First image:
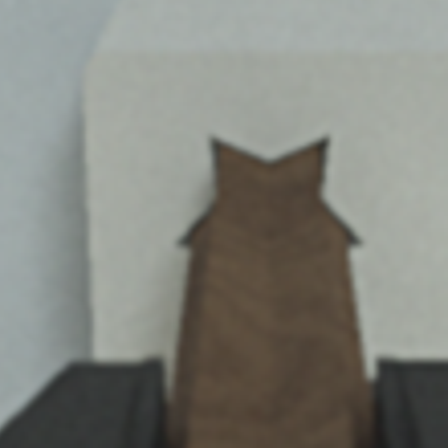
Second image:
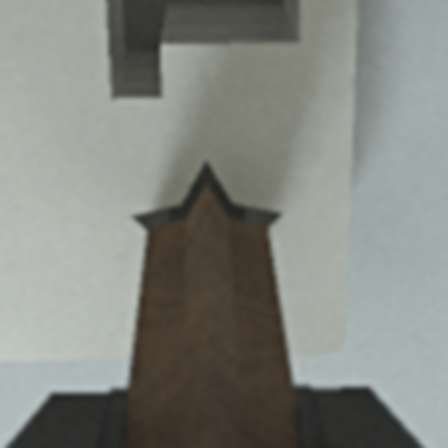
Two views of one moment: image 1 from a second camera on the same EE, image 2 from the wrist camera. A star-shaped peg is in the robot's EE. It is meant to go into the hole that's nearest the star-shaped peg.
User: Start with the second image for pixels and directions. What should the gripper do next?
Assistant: Shift the star-shaped peg 1 mm towards the camera. Then guide it straight in.
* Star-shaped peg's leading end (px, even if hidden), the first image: [269, 206]
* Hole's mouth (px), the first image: [269, 214]
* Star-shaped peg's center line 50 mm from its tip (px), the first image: [270, 338]
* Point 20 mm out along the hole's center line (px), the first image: [270, 261]
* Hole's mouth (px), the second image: [207, 238]
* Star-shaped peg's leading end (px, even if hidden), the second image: [208, 245]
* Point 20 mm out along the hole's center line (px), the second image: [208, 278]
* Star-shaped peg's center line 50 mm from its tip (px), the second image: [210, 365]
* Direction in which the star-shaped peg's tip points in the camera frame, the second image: [-0.03, -0.44, 0.90]
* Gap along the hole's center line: 0 mm
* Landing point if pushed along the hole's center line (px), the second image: [208, 245]
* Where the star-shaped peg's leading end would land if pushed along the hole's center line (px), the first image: [269, 206]
